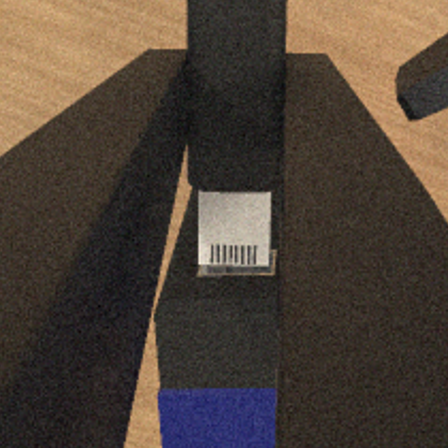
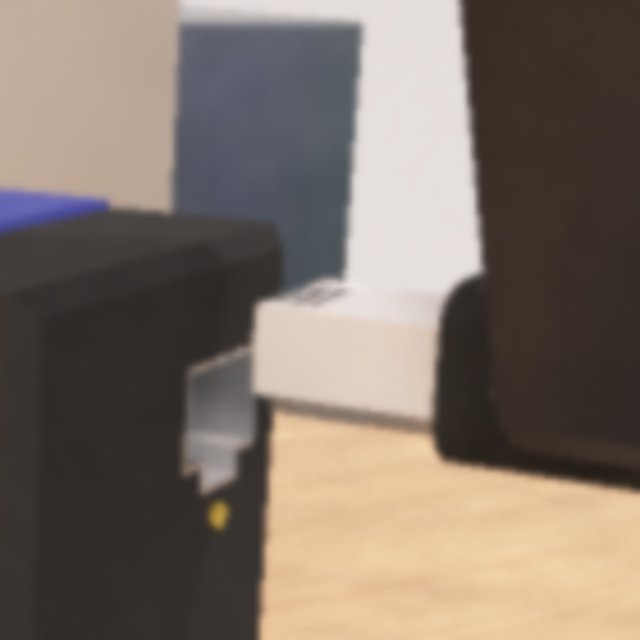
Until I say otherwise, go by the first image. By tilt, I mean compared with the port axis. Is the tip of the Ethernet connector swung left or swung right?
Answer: It's swung left.
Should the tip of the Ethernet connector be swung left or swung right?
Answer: It should be swung right.
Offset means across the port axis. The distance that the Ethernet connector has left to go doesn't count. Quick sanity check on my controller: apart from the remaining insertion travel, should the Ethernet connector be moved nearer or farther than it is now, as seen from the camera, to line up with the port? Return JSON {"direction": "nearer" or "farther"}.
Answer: {"direction": "farther"}
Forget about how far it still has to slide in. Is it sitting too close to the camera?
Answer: Yes
